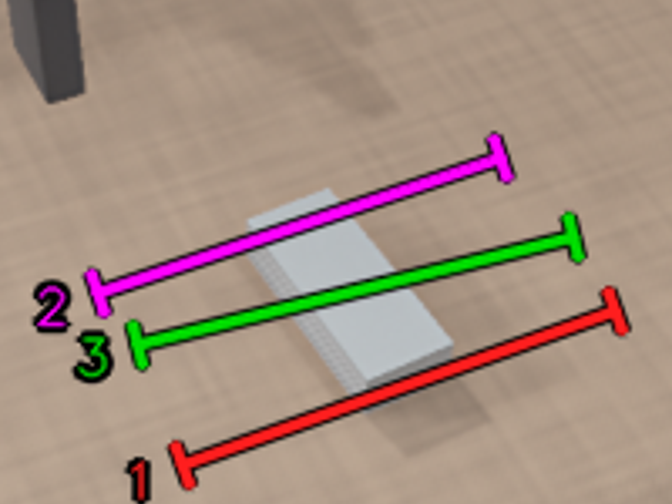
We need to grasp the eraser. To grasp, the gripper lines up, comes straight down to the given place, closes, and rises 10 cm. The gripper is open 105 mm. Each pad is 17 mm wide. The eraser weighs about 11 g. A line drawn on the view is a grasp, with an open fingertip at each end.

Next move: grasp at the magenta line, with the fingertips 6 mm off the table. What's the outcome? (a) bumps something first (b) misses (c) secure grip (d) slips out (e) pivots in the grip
c
